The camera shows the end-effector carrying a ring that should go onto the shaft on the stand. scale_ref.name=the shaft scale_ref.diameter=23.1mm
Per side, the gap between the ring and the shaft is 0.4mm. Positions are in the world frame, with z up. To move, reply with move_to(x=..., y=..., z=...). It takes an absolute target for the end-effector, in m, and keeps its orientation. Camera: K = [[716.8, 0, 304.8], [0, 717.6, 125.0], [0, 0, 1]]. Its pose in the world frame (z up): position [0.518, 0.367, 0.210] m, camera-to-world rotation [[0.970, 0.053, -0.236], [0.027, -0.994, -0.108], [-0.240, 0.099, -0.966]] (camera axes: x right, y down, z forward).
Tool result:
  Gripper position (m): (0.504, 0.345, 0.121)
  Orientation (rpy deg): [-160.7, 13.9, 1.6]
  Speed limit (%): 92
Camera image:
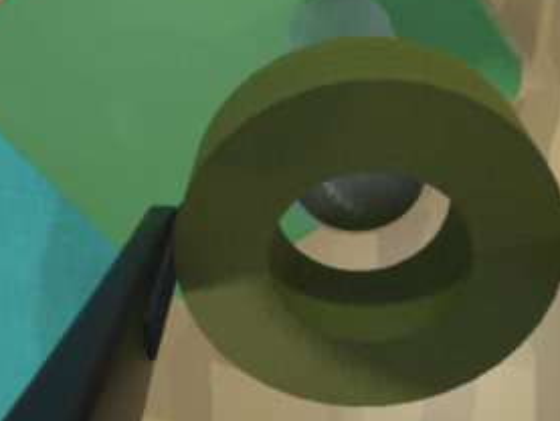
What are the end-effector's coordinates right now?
(0.504, 0.345, 0.121)
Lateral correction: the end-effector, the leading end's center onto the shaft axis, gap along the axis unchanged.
move_to(x=0.504, y=0.345, z=0.121)
